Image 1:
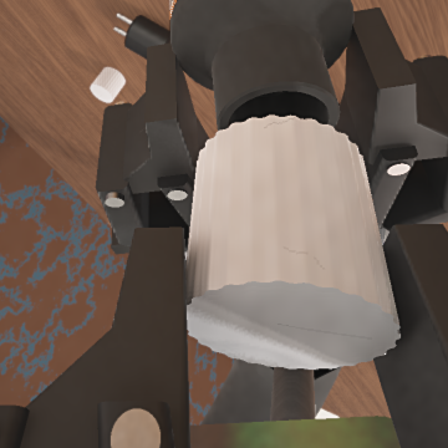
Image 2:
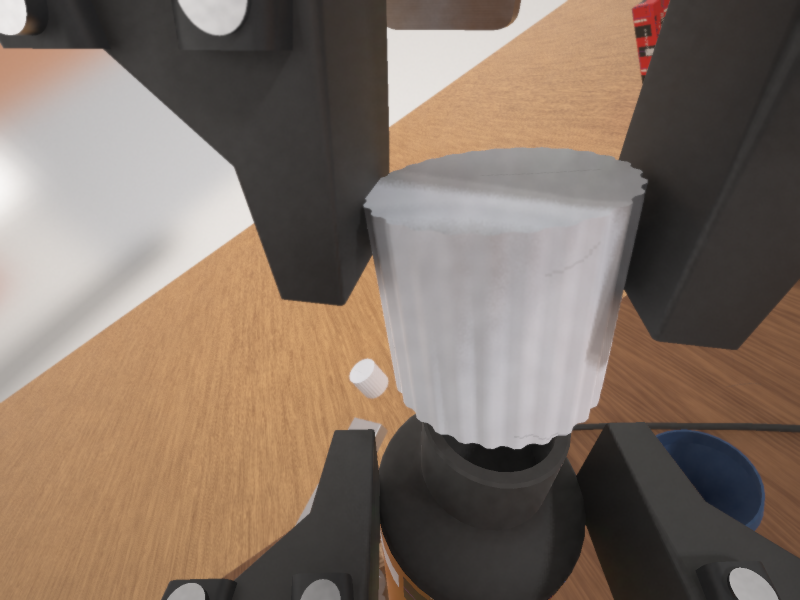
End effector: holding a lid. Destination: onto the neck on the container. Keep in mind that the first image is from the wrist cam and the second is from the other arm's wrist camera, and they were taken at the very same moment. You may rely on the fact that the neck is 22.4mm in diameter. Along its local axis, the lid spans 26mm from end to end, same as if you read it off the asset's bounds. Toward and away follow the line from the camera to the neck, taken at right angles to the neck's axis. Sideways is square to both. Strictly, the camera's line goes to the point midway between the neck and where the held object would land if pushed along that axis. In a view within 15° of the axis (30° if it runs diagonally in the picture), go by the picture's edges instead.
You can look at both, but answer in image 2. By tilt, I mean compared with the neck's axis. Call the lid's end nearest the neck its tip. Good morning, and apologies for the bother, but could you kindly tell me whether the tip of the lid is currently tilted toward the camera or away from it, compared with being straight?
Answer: Toward
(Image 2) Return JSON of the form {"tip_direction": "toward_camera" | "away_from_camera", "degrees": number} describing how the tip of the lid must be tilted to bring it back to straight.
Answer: {"tip_direction": "away_from_camera", "degrees": 4.2}
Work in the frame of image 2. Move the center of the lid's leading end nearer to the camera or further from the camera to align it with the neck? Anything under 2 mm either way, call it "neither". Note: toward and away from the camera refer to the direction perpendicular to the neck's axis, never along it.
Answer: neither
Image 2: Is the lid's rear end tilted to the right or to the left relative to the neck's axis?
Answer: Left
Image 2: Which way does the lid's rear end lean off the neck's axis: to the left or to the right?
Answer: Left
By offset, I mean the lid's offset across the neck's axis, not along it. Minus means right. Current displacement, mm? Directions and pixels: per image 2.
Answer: 1.9 mm
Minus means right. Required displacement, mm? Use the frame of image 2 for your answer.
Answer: -1.9 mm
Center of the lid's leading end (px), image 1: (277, 171)
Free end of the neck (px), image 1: (277, 123)
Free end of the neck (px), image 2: (494, 413)
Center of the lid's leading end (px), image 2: (492, 363)
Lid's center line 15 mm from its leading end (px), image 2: (492, 269)
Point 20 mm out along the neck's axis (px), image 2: (518, 318)
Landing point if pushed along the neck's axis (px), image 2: (483, 408)
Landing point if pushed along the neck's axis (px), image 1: (268, 121)
